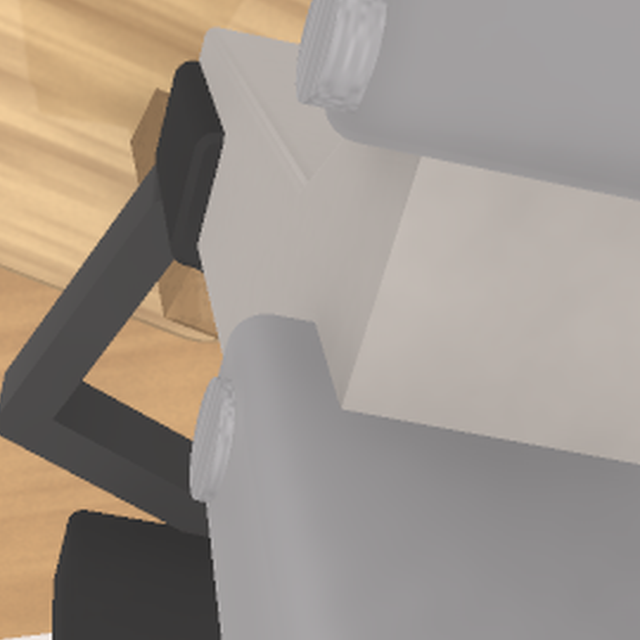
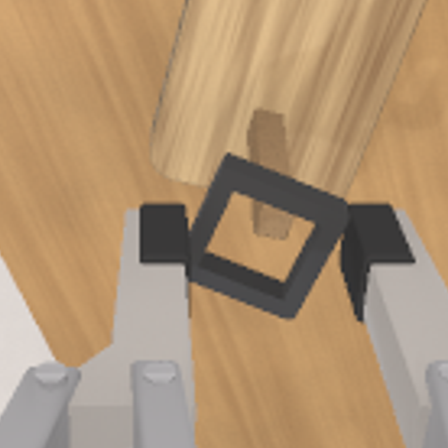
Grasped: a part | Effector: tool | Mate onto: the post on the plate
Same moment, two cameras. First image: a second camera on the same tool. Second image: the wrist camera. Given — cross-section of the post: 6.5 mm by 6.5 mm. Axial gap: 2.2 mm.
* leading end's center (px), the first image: (208, 345)
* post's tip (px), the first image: (219, 303)
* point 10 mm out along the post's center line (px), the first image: (236, 366)
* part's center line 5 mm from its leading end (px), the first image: (208, 381)
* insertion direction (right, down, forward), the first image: [-0.03, -0.45, 0.89]
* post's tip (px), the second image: (274, 225)
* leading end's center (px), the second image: (260, 229)
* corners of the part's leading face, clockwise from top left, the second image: (225, 150), (349, 200), (293, 302), (177, 256)
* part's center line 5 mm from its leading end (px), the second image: (259, 242)
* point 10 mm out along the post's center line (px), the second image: (277, 256)
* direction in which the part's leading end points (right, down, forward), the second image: [0.15, -0.50, 0.85]
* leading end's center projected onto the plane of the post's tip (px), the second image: (260, 223)
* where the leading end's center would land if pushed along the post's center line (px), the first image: (205, 331)
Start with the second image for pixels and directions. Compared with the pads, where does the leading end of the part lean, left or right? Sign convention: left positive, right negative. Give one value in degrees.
-9
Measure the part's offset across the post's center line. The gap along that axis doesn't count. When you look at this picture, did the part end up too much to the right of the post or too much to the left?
left
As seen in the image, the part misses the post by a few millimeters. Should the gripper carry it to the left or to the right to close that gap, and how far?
To the right, 2.6 mm
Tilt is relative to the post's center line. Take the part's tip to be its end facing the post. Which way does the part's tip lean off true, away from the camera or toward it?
Away
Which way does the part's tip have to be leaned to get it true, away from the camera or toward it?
Toward
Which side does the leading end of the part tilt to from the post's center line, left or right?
right
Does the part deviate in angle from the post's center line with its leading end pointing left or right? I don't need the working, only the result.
right
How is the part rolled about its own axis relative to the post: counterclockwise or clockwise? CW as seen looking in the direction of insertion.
clockwise
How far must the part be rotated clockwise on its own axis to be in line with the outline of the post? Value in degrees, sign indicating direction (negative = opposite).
-7
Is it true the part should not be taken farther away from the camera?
No
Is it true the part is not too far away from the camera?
Yes
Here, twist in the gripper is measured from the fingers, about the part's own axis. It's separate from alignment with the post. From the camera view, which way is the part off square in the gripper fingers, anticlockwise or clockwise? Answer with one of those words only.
clockwise
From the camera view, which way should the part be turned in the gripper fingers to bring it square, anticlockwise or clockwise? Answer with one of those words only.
anticlockwise
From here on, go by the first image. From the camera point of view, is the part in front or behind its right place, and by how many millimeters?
Behind, 2.2 mm
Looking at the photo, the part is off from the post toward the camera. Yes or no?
No
